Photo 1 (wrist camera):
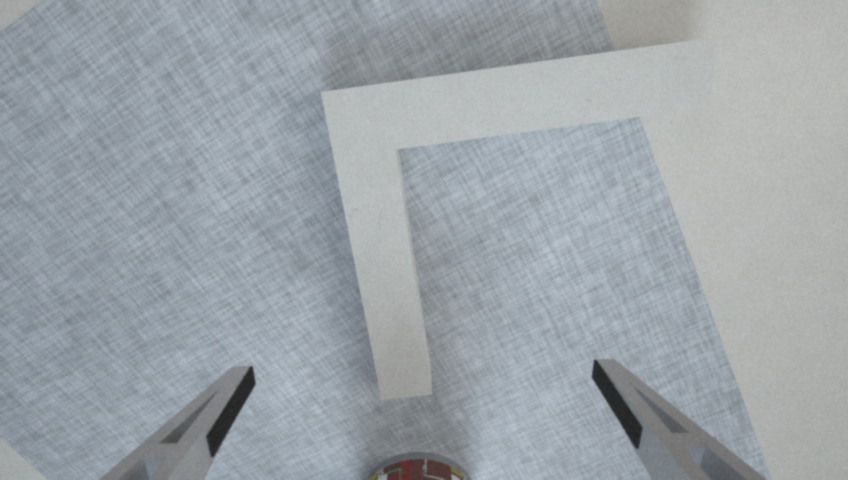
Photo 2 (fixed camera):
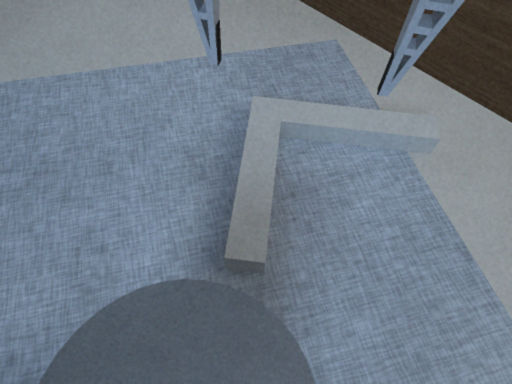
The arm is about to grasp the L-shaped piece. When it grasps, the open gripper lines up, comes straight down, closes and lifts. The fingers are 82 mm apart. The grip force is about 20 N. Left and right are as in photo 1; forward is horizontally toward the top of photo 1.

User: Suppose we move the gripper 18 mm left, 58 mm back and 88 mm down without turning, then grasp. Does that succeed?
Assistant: Yes
